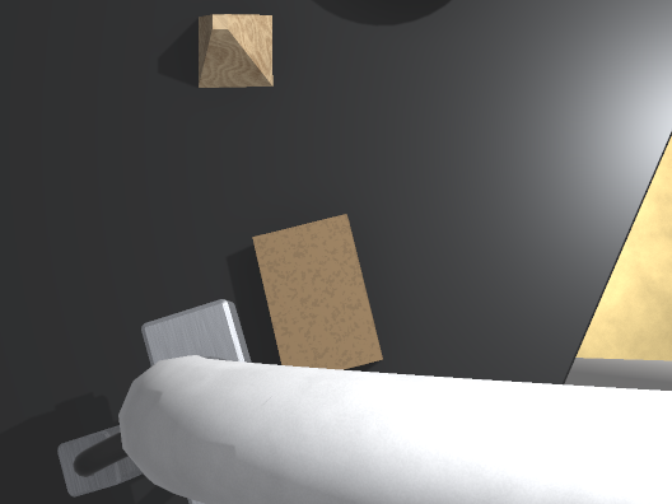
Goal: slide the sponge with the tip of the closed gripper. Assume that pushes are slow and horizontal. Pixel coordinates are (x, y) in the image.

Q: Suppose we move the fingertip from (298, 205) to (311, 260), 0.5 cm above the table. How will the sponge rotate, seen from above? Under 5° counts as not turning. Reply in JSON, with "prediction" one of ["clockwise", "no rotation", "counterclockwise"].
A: {"prediction": "no rotation"}
